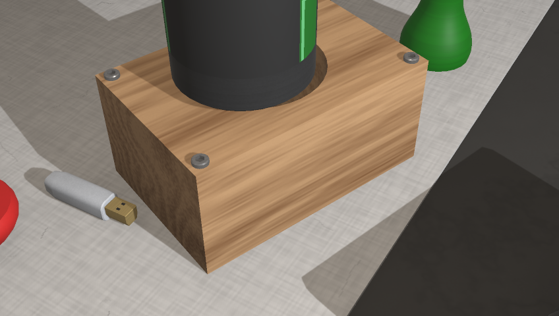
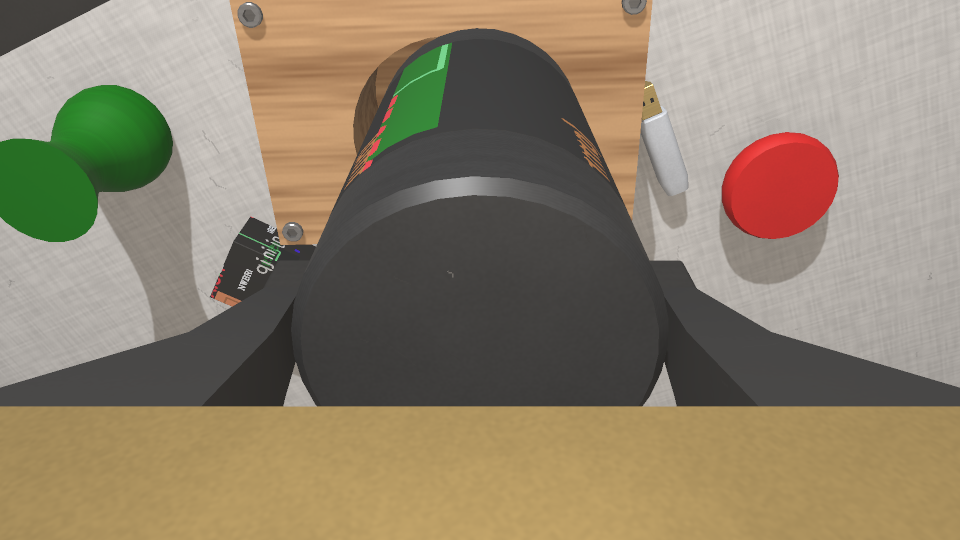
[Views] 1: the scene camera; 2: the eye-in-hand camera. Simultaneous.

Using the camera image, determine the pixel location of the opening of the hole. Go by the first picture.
(256, 64)

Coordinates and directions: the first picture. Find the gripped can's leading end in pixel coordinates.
(243, 69)

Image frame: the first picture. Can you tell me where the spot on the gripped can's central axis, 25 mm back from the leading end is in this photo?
(241, 19)

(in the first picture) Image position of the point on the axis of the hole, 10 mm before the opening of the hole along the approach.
(255, 45)

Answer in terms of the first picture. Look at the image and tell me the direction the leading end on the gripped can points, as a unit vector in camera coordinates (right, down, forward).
[0.01, 0.74, 0.67]

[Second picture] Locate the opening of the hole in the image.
(452, 138)

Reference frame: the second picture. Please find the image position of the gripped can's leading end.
(479, 130)

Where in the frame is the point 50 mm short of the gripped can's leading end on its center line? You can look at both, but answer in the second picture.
(479, 195)

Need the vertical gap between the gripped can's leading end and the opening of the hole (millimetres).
3.0 mm

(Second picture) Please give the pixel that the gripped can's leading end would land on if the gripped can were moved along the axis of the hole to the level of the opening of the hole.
(479, 127)

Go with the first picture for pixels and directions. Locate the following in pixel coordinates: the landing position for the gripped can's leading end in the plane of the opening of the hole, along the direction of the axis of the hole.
(243, 75)

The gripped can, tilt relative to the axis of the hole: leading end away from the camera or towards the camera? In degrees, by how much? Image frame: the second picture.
0°

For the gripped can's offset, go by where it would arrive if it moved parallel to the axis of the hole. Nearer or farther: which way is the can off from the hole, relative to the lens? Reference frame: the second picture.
Nearer
